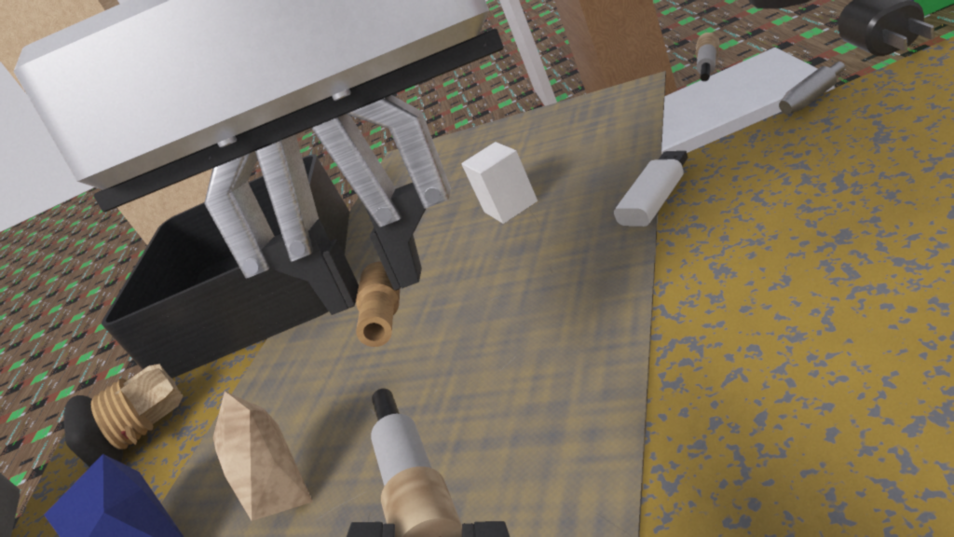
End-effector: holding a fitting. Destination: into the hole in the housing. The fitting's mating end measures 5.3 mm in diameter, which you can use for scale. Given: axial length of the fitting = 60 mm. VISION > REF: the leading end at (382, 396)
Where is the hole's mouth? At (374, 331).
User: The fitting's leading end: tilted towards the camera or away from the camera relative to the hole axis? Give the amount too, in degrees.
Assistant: away, 2.6 degrees
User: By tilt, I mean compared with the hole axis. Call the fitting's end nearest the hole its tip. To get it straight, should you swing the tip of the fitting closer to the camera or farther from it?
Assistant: closer
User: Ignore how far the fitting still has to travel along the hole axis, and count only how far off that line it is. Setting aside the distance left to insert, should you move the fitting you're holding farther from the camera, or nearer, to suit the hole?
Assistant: Nearer
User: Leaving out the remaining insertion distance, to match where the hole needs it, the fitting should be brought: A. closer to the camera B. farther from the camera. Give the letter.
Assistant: A
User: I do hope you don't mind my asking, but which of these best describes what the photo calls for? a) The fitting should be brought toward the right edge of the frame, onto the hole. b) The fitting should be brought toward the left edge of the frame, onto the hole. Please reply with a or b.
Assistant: b
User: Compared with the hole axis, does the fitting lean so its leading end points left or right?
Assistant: left
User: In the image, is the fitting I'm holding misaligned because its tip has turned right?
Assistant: No
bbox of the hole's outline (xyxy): [363, 322, 384, 341]
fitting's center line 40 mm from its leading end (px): (419, 511)
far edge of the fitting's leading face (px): (381, 405)
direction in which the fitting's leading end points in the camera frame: [-0.30, -0.41, 0.86]
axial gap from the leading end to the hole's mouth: 29.1 mm
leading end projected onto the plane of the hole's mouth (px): (387, 335)
